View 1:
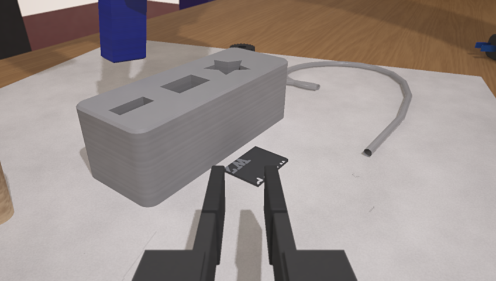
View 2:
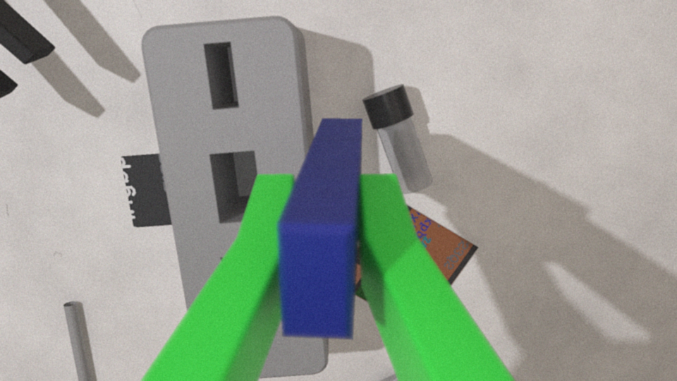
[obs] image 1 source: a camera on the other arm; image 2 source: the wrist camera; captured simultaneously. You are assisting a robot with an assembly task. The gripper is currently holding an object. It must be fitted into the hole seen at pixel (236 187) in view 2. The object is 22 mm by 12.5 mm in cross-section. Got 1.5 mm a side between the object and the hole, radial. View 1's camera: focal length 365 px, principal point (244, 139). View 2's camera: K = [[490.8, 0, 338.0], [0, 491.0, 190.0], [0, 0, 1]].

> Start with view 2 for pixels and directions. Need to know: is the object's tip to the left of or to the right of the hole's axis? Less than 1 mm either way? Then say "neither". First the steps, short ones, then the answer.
Leading end at (342, 151), hole at (236, 187)
Gap along the axis ≈ 9.9 mm
Pushed straight in, it lands at (341, 146)
Its miss has a component of 106.4 px to the right
Scale that way ≈ 2.9 px/mm
Offset = 106.4 / 2.9 = 36.7 mm
Answer: right

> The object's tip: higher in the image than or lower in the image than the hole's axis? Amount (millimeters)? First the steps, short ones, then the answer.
Leading end at (342, 151), hole at (236, 187)
Gap along the axis ≈ 9.9 mm
Pushed straight in, it lands at (341, 146)
Its miss has a component of 41.3 px toward the top of the picture
Scale that way ≈ 2.84 px/mm
Offset = 41.3 / 2.84 = 14.5 mm
Answer: higher, 14.5 mm

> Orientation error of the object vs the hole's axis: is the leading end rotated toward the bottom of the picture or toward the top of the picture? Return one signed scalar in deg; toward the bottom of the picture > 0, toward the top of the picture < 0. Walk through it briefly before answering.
Leading end at (342, 151)
50 mm back along its center line: (330, 212)
If it were straight, that would be at (345, 190)
The difference has a component of 22.5 px toward the bottom of the picture
At about 4.27 px/mm, that's 22.5 / 4.27 = 5.3 mm
Its back end leans asin(5.3 / 50) = 6° that way, so its leading end points toward the top of the picture
Answer: -6

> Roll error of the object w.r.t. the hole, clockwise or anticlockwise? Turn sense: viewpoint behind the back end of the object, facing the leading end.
clockwise

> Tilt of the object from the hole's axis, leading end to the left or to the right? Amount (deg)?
right, 4 deg
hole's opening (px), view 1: (185, 83)
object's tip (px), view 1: (124, 58)
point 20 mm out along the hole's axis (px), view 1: (183, 48)
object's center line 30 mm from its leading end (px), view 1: (122, 5)
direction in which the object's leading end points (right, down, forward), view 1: [-0.13, 0.88, 0.46]
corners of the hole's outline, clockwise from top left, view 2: (209, 154), (254, 150), (263, 220), (219, 223)
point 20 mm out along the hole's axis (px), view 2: (224, 203)
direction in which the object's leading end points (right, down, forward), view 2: [0.06, -0.35, 0.93]
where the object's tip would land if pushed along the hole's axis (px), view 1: (126, 74)

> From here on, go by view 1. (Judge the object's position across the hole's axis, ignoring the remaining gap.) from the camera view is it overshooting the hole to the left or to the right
to the left
